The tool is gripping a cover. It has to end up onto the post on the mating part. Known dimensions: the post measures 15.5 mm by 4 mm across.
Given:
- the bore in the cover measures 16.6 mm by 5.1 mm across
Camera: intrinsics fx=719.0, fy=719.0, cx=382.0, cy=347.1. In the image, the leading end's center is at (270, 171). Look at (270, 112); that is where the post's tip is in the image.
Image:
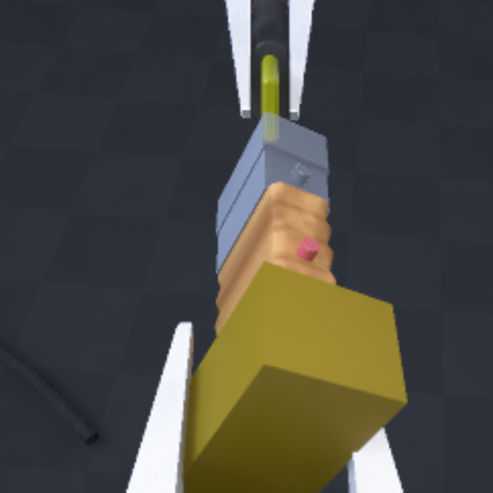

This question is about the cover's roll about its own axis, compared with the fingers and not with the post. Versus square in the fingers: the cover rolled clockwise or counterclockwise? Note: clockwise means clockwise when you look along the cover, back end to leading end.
clockwise
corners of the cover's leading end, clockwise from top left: (265, 109), (328, 137), (275, 224), (216, 203)
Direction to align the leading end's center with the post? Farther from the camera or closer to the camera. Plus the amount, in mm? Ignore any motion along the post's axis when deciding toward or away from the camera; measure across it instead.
closer, 5 mm
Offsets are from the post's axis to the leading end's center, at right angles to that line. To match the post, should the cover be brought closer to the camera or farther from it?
Closer
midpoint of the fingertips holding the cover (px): (267, 330)
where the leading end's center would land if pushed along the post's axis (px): (270, 132)
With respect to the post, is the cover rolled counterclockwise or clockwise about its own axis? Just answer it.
clockwise
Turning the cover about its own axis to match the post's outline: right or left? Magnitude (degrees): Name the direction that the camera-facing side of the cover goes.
left, 24°
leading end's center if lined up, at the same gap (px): (270, 148)
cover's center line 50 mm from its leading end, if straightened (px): (271, 294)
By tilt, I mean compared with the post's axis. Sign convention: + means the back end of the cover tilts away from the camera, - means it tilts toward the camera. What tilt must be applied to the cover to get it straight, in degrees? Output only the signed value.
-15
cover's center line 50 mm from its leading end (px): (272, 360)
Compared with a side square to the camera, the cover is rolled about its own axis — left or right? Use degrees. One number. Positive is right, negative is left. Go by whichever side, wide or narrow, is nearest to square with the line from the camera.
25
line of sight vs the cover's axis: 36°
